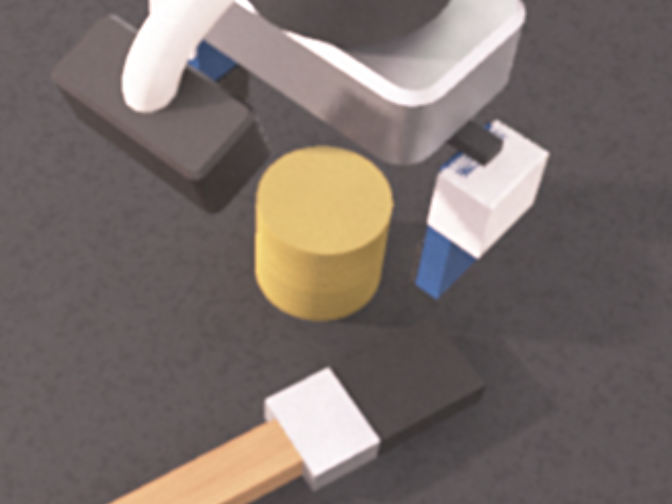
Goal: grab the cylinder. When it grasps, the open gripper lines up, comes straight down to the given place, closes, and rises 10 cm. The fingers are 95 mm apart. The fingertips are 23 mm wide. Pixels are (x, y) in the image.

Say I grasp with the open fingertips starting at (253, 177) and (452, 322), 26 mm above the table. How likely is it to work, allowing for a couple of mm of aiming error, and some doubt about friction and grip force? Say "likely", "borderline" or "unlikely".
likely
